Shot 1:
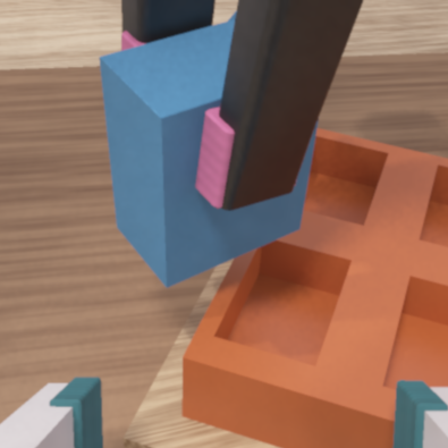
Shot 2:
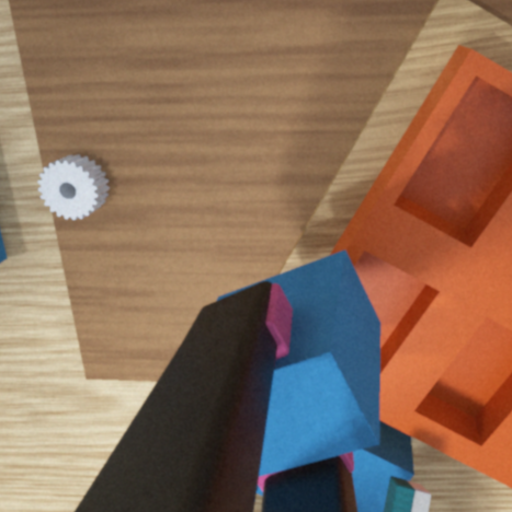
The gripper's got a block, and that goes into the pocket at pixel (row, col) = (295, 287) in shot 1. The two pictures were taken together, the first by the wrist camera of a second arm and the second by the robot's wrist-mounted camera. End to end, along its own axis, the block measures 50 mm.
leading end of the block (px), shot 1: (209, 228)
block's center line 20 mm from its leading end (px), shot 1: (211, 170)
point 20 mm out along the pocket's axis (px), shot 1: (295, 242)
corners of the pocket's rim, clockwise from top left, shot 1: (263, 236), (351, 260), (315, 366), (213, 336)
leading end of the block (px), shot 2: (299, 309)
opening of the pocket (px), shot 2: (367, 322)
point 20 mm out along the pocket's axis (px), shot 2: (366, 355)
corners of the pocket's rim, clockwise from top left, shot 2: (364, 250), (440, 291), (370, 388), (299, 351)
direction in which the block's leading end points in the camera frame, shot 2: [0.11, -0.38, 0.92]
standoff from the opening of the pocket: 15.9 mm
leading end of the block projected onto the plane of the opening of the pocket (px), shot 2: (305, 285)
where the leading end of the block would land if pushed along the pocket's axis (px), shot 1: (207, 271)

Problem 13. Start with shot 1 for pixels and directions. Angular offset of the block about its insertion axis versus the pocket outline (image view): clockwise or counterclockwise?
clockwise

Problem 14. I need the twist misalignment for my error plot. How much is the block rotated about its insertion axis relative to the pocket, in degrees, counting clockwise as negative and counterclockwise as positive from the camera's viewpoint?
-37°

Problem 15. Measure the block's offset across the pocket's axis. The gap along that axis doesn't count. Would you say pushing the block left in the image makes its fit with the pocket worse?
Yes

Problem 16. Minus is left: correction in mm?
23.8 mm

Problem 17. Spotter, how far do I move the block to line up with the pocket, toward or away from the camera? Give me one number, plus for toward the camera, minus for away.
+7.2 mm

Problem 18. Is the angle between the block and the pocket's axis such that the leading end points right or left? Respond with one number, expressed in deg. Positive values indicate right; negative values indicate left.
0

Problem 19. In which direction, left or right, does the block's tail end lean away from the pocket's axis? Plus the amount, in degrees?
0 degrees

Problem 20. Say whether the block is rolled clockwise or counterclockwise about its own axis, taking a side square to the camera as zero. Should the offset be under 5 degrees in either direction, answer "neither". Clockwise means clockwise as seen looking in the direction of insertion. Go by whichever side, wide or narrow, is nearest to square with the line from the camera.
counterclockwise

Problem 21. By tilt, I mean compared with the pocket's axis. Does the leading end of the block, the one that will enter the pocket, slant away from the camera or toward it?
away

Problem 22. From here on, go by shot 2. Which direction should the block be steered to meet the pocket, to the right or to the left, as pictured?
It should be steered to the right.

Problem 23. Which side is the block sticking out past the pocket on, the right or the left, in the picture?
left
